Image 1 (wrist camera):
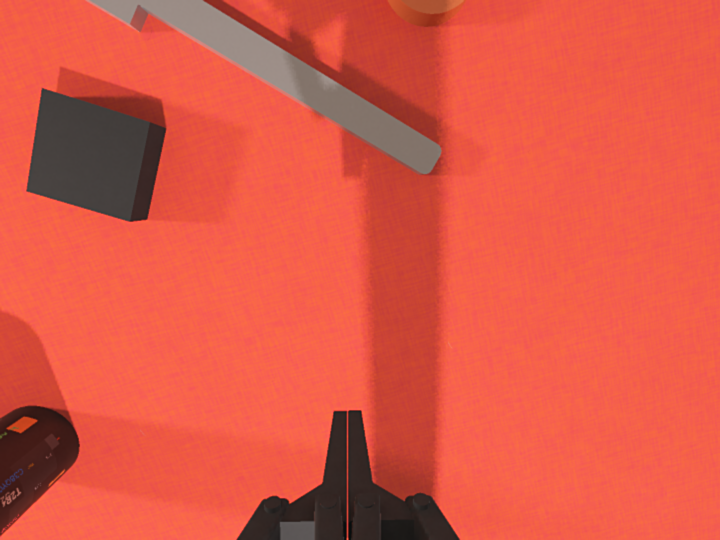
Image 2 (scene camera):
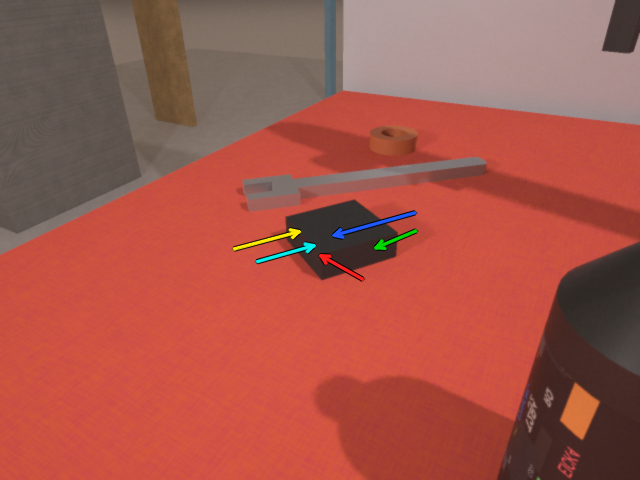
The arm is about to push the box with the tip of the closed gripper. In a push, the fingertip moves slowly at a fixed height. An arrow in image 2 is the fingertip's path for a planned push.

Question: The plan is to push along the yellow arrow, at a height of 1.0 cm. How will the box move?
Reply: It slides, and turns clockwise by about 10° (seen from above).
